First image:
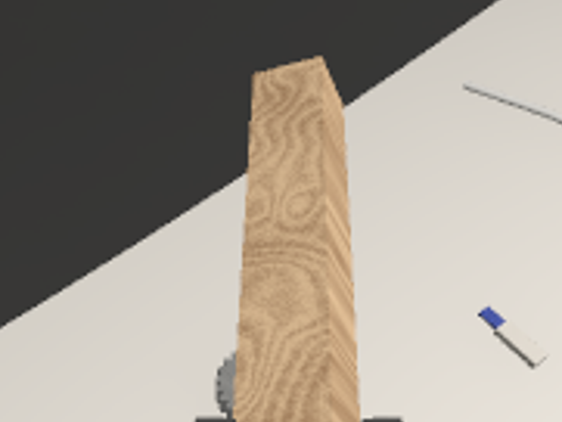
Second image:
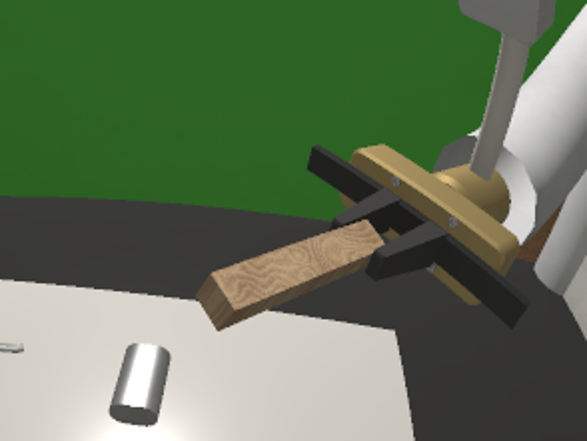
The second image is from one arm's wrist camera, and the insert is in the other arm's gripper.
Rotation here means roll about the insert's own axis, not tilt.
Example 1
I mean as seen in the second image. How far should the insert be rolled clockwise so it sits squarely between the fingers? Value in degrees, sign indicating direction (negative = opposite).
-19.6
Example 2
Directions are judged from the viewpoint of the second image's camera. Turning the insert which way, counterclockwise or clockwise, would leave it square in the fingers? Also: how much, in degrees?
counterclockwise, 19.6°
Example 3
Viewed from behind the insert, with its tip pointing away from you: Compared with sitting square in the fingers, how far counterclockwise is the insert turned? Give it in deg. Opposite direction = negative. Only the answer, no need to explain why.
19.6
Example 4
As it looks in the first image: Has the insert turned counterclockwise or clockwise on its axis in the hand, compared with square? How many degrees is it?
counterclockwise, 19.6°
